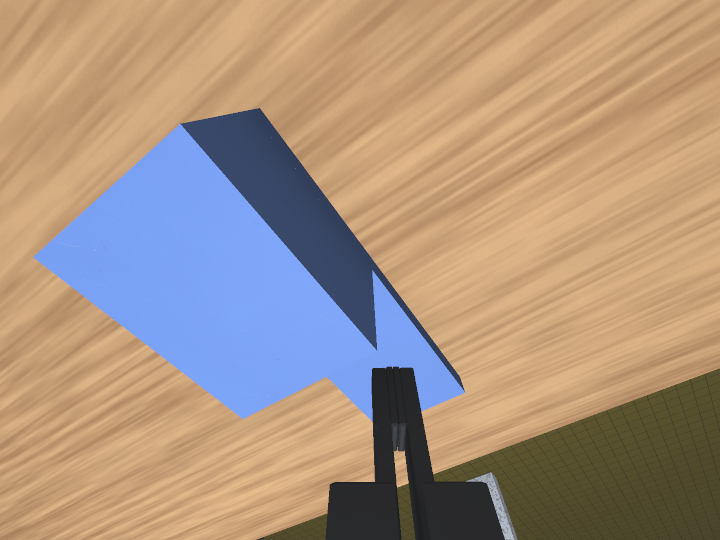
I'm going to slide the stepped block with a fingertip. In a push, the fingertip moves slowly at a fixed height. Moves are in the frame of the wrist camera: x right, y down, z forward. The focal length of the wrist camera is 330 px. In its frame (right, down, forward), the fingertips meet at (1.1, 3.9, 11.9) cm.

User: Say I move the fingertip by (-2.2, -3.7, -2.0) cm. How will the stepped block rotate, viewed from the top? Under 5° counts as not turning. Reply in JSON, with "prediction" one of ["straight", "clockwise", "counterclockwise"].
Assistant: {"prediction": "counterclockwise"}
